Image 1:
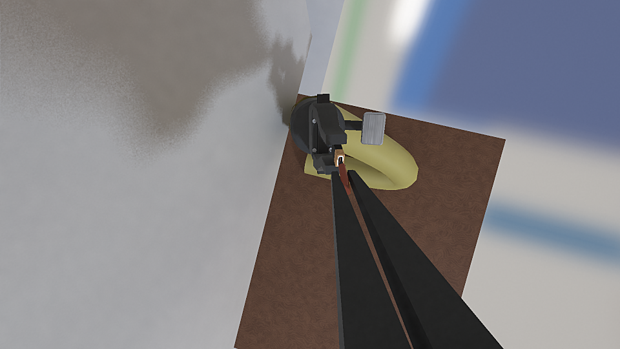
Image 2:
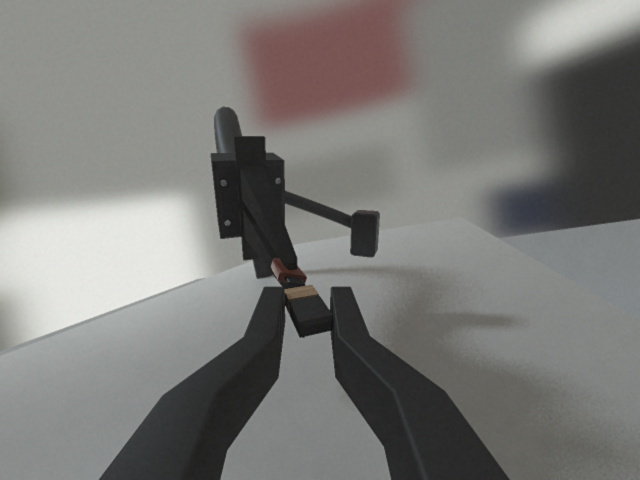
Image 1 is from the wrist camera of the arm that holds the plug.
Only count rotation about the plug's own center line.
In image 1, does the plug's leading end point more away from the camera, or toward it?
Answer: Away
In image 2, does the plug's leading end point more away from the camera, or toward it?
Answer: Toward
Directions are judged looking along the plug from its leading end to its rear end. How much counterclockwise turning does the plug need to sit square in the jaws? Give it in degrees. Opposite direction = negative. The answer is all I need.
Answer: 19
